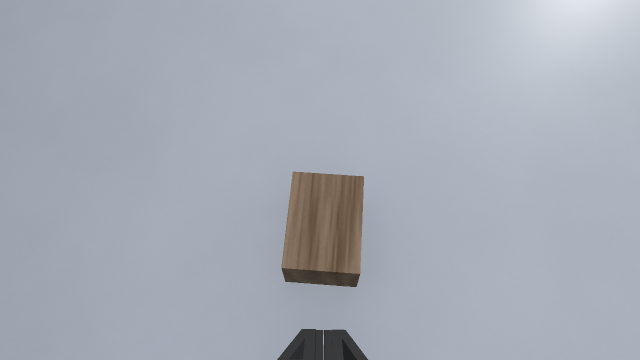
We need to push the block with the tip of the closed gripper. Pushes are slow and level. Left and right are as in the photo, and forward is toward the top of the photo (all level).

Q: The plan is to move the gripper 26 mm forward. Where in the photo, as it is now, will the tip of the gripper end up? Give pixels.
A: (323, 262)

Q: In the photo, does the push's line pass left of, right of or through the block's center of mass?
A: Through it

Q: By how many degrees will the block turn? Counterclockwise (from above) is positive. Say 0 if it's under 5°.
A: 0
